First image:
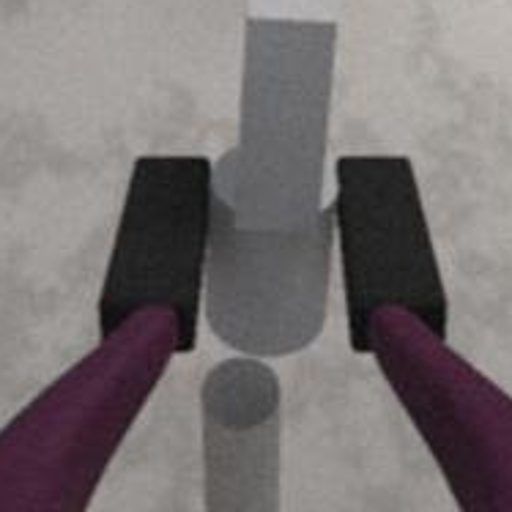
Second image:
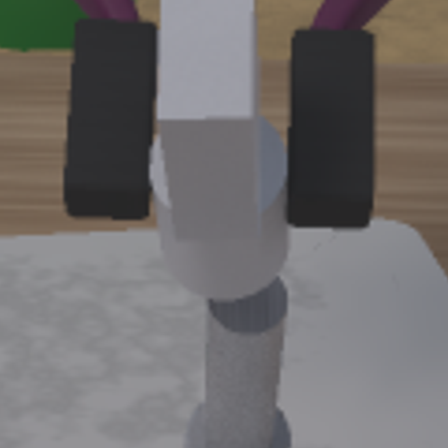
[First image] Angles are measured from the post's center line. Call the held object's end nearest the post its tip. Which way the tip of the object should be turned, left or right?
It should be turned to the right.
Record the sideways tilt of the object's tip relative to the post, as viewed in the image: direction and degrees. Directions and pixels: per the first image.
Left, 4°
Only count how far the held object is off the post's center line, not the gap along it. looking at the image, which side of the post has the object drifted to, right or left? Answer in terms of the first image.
right
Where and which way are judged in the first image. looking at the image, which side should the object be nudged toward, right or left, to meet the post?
left
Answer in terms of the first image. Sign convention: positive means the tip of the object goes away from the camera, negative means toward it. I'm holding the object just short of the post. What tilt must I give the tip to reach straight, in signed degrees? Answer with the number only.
3
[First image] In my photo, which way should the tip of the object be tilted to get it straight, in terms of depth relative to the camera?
Away from the camera
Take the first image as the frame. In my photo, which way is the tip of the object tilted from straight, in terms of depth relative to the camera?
Toward the camera
